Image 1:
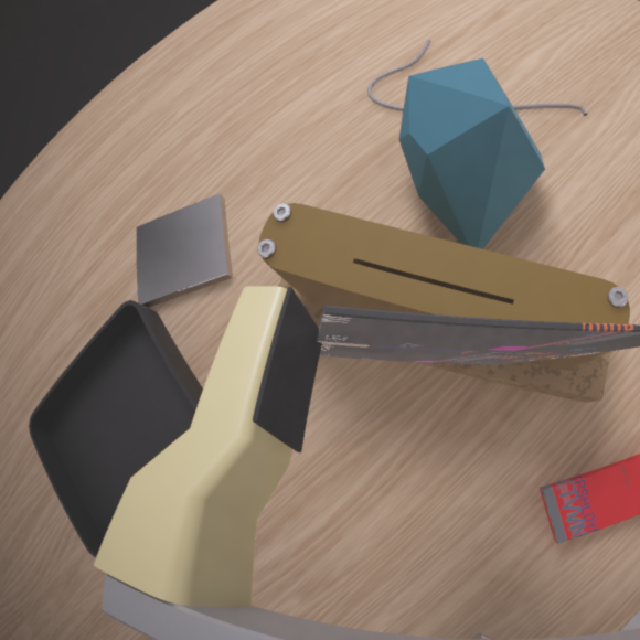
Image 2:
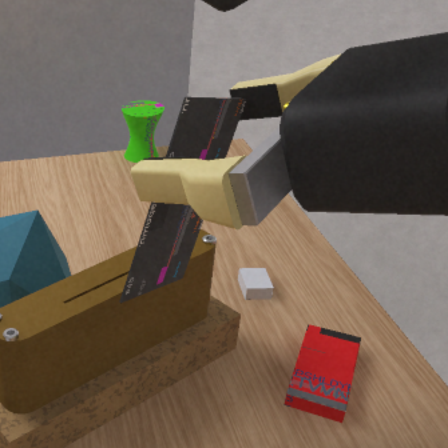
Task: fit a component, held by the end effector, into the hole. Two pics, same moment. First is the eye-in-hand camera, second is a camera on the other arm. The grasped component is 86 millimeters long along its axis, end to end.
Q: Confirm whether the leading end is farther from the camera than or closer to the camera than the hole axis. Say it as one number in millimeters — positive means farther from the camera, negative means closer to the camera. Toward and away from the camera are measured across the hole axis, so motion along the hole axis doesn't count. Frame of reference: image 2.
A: -19.6
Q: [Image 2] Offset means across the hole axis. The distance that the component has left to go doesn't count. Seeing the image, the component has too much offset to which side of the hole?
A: The right
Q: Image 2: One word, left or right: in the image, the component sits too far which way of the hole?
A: right
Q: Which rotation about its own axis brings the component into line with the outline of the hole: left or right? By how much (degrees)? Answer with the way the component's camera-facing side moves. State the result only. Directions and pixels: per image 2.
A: 15 degrees left
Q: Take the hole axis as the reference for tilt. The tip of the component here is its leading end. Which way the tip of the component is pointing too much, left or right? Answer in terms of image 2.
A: It points too much to the left.
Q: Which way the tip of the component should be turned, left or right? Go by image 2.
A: It should be turned to the right.
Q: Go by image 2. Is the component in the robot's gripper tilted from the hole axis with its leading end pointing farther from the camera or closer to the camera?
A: Closer
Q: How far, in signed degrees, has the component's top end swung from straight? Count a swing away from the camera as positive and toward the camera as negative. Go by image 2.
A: +13°
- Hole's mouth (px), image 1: (431, 281)
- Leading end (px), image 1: (408, 360)
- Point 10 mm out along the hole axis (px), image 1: (429, 271)
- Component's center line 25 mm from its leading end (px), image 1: (431, 356)
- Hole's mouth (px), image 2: (110, 280)
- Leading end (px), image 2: (153, 289)
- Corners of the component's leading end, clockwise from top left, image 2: (121, 301), (179, 278), (181, 279), (122, 302)
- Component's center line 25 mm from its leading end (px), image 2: (170, 238)
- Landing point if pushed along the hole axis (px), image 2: (152, 308)
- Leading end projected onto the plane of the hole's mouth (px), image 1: (412, 364)
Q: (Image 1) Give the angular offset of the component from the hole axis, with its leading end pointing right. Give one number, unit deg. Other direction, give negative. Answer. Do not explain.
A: -19
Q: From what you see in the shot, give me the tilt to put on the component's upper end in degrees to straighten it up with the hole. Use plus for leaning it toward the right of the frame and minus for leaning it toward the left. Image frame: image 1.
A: -19°
